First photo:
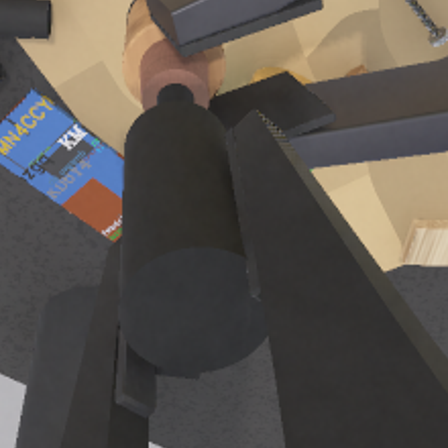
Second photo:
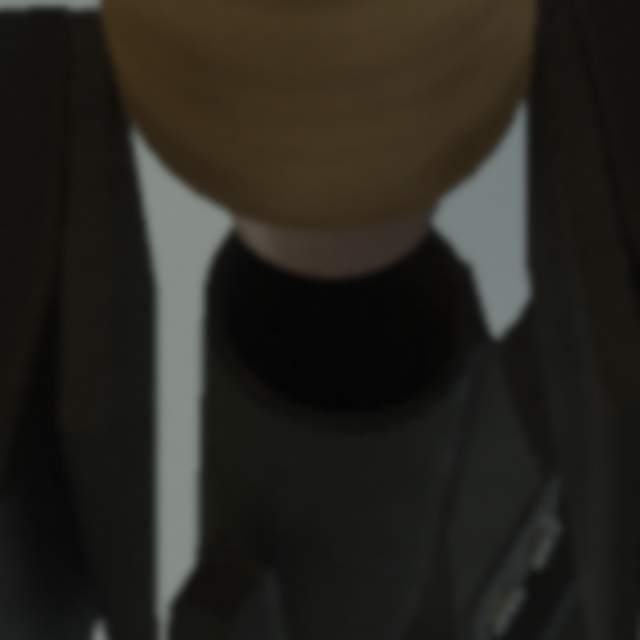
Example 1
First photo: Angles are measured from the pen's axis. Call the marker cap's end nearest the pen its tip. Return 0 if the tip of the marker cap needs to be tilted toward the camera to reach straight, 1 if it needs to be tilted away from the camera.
0
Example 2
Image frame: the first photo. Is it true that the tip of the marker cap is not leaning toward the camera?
Yes
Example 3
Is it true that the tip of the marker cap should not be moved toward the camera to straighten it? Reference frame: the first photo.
No
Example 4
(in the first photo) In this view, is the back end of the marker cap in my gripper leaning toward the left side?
No
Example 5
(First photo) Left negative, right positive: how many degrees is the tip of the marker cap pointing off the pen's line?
-2°
